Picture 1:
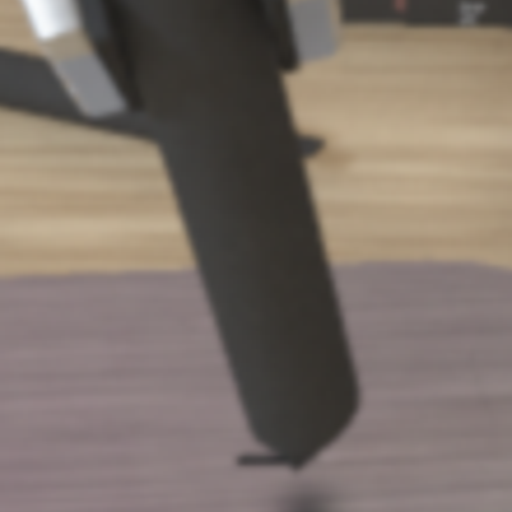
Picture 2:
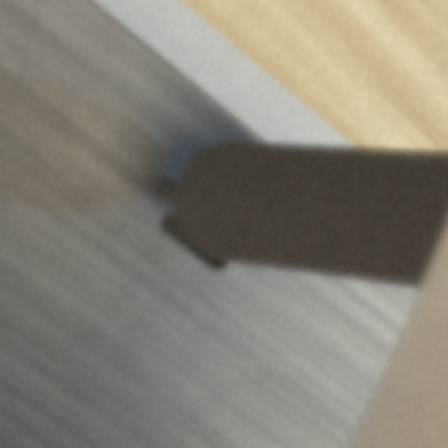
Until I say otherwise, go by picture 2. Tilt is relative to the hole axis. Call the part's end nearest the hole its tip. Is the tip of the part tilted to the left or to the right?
The tip is tilted to the left.
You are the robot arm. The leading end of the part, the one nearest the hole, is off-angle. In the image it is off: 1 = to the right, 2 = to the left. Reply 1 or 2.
2
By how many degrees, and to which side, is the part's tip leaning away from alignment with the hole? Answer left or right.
24 degrees, left
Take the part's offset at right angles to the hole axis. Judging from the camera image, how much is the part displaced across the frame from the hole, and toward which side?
0.8 mm toward the left
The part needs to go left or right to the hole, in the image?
Right
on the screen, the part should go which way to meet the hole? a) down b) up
a
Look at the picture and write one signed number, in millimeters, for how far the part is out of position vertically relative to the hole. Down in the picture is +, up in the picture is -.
-3.8 mm
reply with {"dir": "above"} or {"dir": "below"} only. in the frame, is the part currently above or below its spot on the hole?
{"dir": "above"}
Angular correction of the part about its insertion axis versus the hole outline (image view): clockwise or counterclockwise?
clockwise
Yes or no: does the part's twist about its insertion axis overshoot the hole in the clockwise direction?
No
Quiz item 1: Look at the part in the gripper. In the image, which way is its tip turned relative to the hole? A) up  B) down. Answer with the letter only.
B
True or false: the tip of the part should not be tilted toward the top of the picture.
False
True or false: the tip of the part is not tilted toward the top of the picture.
True
